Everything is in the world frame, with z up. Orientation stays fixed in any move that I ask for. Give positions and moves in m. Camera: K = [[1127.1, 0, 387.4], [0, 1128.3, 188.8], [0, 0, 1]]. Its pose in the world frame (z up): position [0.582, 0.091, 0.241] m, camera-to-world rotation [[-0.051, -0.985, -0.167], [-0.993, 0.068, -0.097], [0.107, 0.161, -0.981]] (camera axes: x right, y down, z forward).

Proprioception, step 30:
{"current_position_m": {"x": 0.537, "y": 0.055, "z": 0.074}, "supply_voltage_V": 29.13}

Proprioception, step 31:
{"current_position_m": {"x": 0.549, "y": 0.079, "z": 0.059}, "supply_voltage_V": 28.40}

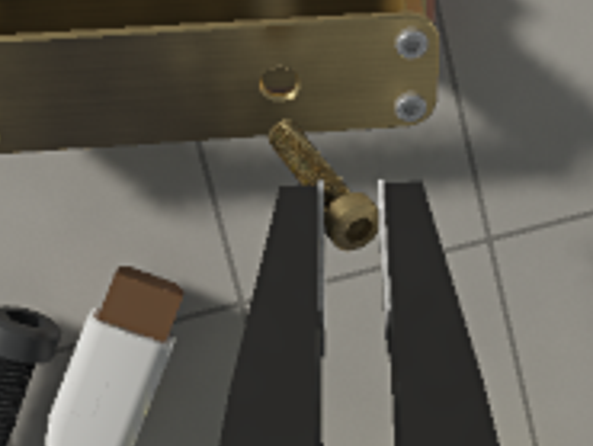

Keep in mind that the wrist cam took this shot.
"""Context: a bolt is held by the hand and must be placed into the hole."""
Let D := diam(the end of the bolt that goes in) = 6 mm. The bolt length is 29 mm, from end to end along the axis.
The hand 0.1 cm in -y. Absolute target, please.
{"x": 0.549, "y": 0.078, "z": 0.059}
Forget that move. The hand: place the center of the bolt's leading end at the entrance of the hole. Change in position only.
{"x": 0.008, "y": 0.000, "z": -0.018}
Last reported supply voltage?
28.40 V
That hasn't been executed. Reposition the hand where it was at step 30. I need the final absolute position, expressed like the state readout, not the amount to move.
{"x": 0.537, "y": 0.055, "z": 0.074}
